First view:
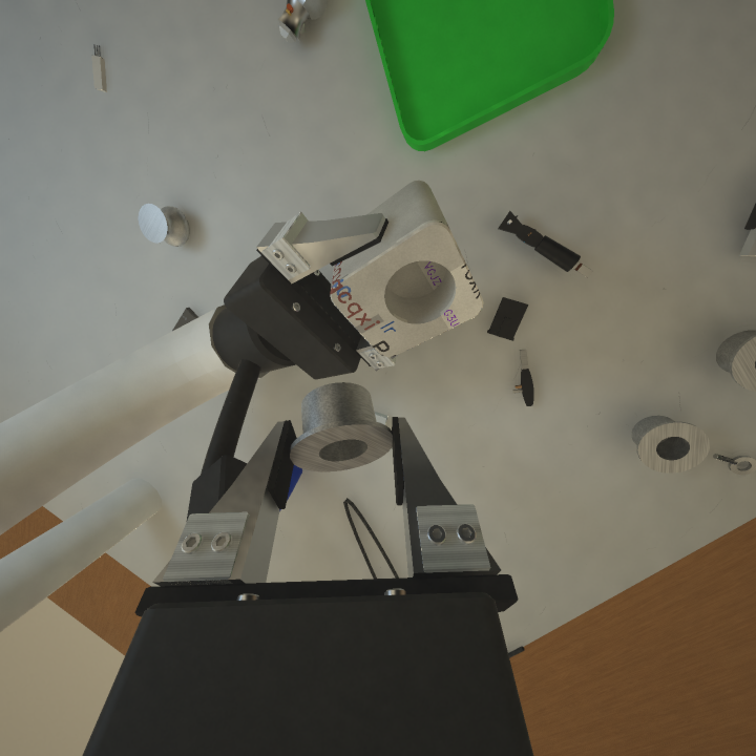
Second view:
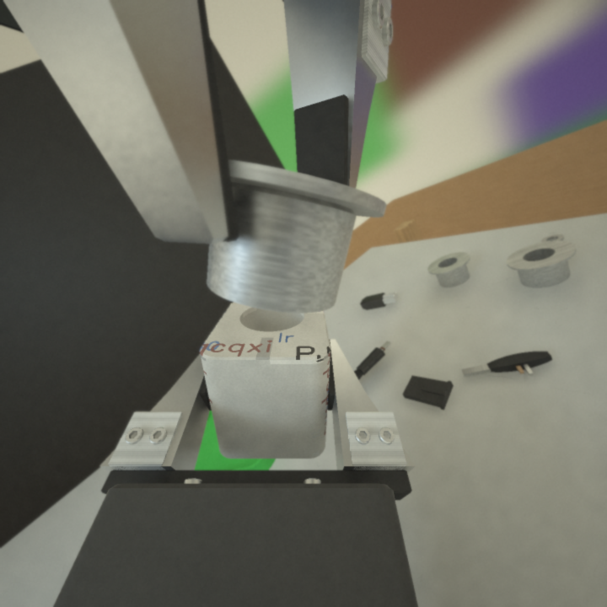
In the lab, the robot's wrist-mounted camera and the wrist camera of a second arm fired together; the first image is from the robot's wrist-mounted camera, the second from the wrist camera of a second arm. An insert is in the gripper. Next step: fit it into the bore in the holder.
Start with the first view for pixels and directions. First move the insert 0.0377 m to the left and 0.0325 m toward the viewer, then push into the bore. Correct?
No. That move goes the wrong way. Tilt the insert's back end 10° to the left and 7° toward the viewer, pivoting on its leading end. Move the insert 0.0377 m to the right and 0.0325 m toward the viewer. Then push it straight in.
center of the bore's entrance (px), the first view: [419, 295]
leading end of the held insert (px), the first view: [336, 403]
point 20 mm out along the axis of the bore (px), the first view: [426, 323]
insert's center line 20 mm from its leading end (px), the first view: [342, 445]
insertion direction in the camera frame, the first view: [-0.03, -0.73, 0.68]
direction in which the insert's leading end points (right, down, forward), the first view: [-0.20, -0.78, 0.59]
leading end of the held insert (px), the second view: [274, 288]
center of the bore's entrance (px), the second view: [272, 315]
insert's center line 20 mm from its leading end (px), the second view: [287, 200]
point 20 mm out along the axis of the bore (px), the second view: [270, 275]
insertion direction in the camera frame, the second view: [0.00, 0.92, 0.40]
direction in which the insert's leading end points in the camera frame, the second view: [-0.19, 0.93, 0.31]
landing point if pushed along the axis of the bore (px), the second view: [279, 389]
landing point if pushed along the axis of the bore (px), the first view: [341, 354]
